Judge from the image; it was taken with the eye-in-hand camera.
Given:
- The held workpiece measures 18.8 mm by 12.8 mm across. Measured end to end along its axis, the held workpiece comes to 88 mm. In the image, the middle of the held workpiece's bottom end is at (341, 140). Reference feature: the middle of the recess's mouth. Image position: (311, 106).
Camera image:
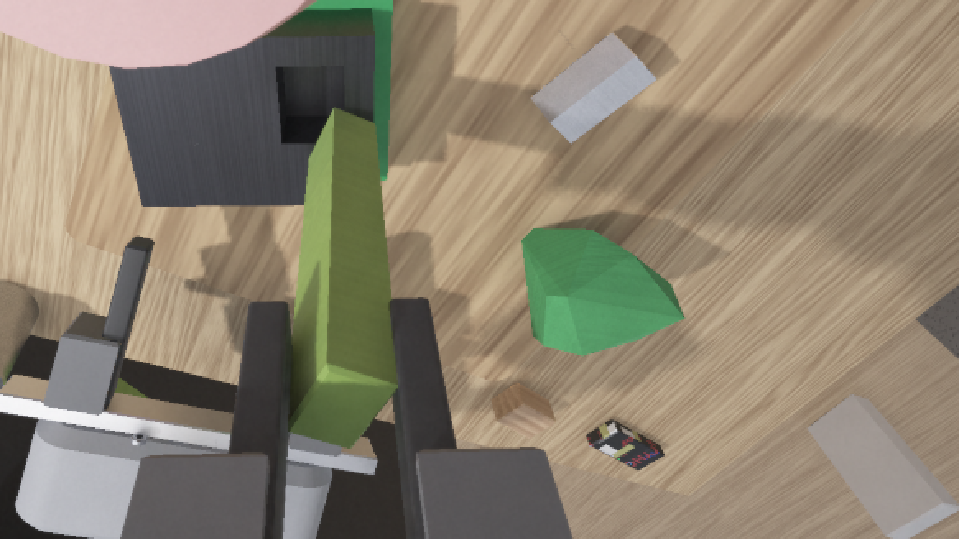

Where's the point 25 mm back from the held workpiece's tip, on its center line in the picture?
(341, 189)
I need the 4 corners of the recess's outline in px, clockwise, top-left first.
(275, 66), (343, 65), (344, 143), (281, 143)
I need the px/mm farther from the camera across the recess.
3.1
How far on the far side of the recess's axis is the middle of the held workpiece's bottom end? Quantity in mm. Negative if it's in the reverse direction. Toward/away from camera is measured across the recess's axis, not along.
10
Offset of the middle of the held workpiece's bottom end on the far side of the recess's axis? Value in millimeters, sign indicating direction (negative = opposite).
10
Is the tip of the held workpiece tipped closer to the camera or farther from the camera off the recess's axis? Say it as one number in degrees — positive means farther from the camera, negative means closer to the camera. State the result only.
0
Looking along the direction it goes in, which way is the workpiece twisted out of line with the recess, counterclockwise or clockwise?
It's twisted 25° clockwise out of line.
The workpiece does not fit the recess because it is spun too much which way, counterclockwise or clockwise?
clockwise
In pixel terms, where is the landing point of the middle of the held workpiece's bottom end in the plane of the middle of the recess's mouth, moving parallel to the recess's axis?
(341, 139)
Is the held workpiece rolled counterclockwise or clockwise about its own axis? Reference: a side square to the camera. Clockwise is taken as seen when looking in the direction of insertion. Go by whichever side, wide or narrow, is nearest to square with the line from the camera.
clockwise
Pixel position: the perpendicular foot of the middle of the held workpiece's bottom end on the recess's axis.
(311, 107)
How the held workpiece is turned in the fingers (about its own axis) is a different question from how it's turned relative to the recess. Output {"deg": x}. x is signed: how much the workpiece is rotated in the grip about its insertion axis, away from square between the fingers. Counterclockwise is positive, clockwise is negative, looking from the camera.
{"deg": -25}
